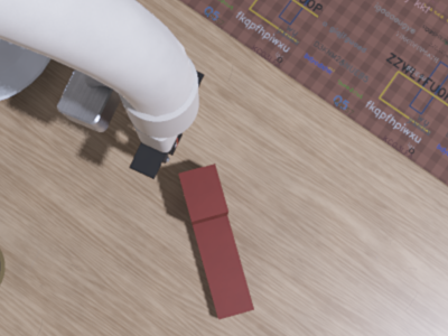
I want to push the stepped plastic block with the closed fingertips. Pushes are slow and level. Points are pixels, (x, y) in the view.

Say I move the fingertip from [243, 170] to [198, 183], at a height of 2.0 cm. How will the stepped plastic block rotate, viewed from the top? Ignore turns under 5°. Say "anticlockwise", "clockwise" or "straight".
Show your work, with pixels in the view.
In the view, it goes mostly left.
The center of mass is at [211, 224].
The push's line passes above the center of mass.
Pushing left, above the center of mass, turns it counterclockwise.
Answer: anticlockwise
